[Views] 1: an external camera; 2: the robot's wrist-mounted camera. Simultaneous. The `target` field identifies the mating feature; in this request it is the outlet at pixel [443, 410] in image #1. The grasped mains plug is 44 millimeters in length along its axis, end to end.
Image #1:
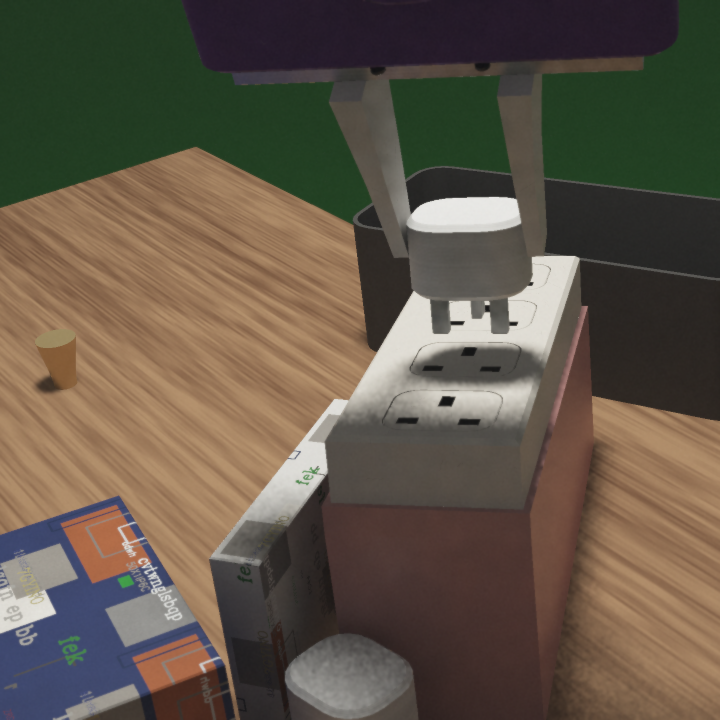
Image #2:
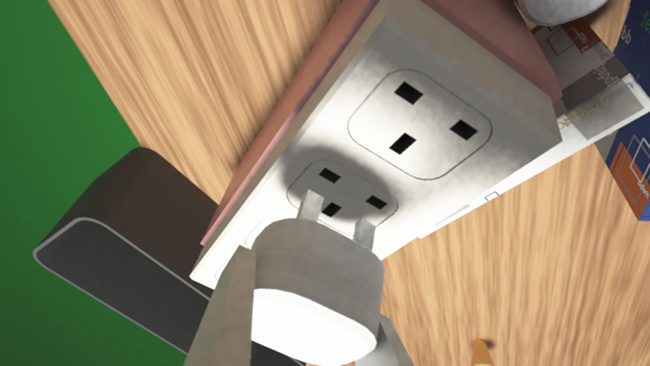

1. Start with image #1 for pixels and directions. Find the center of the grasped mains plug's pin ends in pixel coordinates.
(475, 323)
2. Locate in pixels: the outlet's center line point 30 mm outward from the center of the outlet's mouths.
(437, 331)
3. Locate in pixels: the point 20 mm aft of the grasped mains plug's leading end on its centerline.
(471, 272)
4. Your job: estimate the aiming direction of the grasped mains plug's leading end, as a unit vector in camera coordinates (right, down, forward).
[0.09, 0.92, 0.37]
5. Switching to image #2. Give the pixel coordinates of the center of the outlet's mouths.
(416, 130)
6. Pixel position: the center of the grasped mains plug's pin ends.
(326, 221)
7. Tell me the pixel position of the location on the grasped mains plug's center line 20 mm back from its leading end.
(315, 268)
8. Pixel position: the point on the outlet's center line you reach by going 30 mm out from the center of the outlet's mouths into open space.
(410, 198)
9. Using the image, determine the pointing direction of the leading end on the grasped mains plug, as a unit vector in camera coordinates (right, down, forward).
[0.20, -0.72, 0.67]
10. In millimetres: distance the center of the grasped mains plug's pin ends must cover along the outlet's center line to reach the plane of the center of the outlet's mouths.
16.5 mm
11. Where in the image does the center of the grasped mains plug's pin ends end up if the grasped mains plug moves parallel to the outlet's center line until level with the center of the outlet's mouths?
(335, 189)
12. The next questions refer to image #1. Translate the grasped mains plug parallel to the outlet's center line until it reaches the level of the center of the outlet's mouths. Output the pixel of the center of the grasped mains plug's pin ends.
(477, 363)
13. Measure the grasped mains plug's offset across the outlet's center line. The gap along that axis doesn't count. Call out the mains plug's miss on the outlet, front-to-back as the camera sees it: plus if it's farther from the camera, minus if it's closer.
+41.0 mm
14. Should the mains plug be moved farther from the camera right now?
No
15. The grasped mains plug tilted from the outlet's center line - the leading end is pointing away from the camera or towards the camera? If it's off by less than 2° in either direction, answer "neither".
neither
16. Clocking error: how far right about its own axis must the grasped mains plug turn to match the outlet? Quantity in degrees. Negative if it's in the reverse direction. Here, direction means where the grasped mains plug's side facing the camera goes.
0
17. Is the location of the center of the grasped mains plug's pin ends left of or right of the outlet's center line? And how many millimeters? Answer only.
13.8 mm right
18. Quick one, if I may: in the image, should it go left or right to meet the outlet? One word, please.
left
